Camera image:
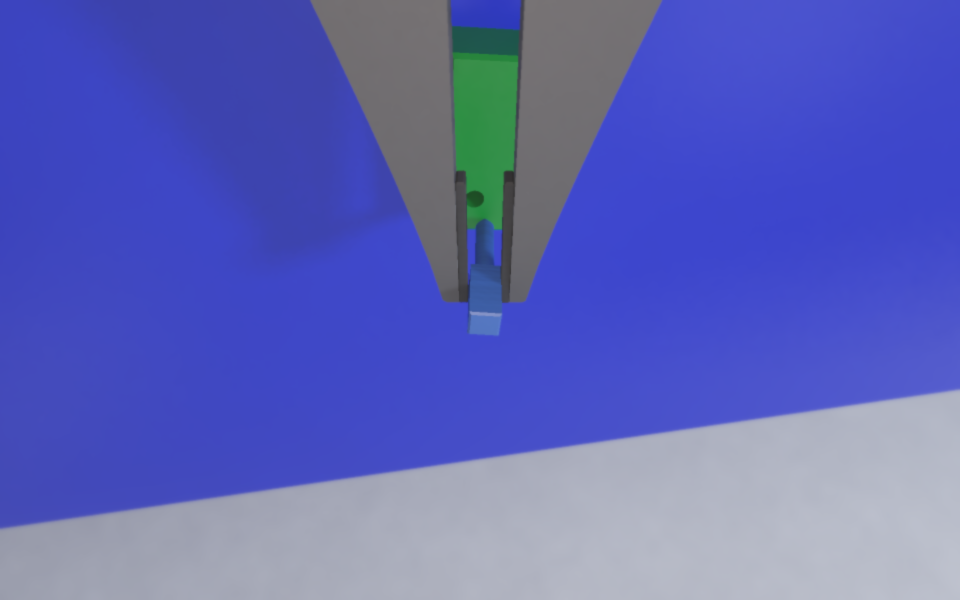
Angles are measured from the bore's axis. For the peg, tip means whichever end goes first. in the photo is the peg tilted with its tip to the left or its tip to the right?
right
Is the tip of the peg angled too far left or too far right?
Too far right
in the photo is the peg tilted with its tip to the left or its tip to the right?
right
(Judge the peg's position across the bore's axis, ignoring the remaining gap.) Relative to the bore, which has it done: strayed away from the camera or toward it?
away
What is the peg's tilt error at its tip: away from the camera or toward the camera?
The tip is off by 3° toward the camera.
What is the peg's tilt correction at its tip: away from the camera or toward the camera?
The tip needs 3° away from the camera.
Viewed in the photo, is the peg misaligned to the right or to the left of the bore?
Right
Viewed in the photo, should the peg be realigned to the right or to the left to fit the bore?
Left
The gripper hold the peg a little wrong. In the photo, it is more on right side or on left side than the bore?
Right side
